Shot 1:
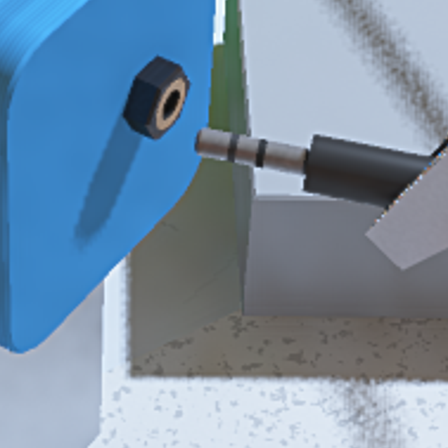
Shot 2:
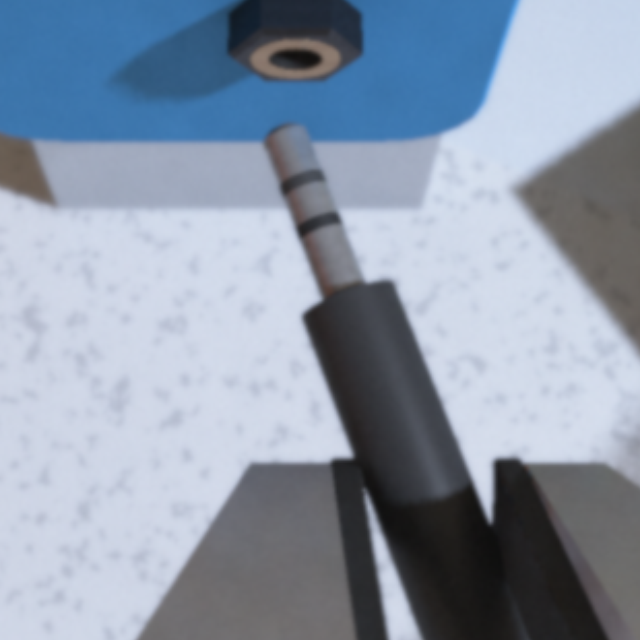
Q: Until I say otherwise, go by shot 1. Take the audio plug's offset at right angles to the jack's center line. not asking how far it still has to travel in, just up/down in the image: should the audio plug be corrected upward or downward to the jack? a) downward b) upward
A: b
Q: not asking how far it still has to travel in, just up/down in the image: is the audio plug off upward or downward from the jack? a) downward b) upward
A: a
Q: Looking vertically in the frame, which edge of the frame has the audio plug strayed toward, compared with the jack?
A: The bottom edge
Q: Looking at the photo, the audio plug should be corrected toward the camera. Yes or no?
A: Yes
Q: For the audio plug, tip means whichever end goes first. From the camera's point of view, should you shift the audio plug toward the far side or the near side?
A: The near side
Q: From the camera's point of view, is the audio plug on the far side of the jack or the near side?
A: The far side
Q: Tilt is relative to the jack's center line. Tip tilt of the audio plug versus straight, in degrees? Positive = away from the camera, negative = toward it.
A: -15°
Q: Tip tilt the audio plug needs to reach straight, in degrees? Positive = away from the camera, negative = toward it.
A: +15°
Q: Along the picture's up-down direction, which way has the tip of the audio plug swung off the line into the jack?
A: Downward
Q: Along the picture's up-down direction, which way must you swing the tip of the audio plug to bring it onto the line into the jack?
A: Upward
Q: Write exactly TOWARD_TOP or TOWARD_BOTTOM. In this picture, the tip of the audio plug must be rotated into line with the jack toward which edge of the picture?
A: TOWARD_TOP
